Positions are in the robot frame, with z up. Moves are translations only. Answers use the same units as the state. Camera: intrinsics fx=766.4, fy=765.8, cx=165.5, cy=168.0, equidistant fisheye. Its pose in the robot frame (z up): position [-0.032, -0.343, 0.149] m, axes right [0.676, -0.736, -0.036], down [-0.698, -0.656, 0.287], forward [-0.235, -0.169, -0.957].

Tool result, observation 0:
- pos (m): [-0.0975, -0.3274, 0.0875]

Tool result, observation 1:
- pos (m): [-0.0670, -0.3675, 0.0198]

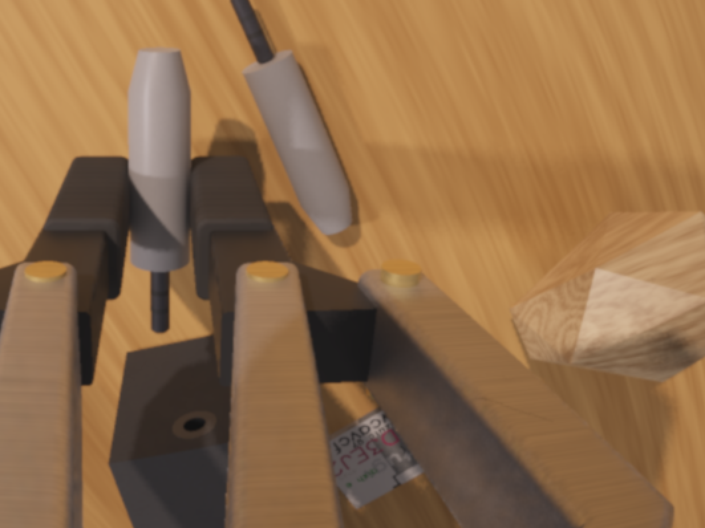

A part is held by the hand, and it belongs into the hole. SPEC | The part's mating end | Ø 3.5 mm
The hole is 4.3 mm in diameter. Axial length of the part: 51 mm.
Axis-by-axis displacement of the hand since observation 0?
[0.0305, -0.0401, -0.0677]

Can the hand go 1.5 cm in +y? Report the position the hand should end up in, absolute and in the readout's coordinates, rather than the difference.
[-0.0670, -0.3525, 0.0198]

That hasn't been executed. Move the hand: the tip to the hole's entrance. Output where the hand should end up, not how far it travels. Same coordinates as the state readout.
[-0.0738, -0.3826, 0.0278]
